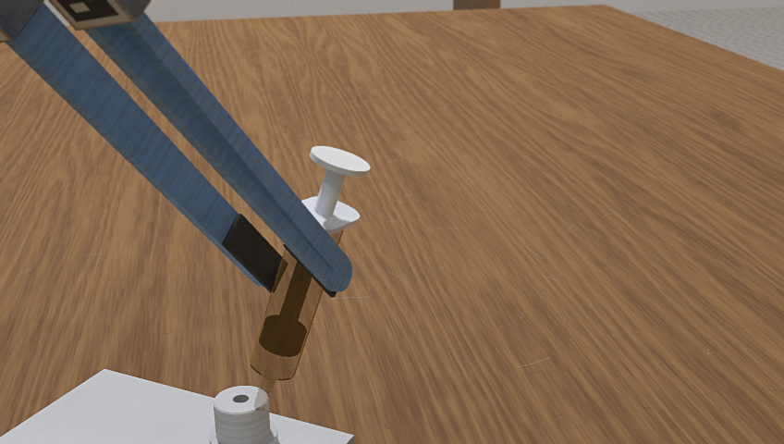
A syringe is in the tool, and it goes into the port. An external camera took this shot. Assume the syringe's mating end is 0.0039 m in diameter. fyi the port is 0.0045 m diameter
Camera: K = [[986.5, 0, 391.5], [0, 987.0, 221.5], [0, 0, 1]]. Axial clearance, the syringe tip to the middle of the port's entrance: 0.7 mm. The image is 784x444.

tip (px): x=259, y=407
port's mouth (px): x=240, y=398
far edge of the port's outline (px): x=240, y=394
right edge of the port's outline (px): x=248, y=398
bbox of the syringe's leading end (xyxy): [253, 404, 264, 410]
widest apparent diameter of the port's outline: 16 px
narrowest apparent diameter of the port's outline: 8 px
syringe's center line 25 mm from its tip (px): x=285, y=328
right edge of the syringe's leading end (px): x=264, y=408
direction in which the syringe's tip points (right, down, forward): [-0.32, 0.89, 0.32]
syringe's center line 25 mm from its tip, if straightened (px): x=253, y=324
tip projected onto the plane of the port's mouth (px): x=259, y=409

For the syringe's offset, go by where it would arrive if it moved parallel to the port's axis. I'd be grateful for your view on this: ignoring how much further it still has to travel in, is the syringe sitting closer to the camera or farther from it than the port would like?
closer

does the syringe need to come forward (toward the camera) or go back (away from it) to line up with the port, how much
back, 7 mm

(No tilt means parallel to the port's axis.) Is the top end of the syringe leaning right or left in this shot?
Right.

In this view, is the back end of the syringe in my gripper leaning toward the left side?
No
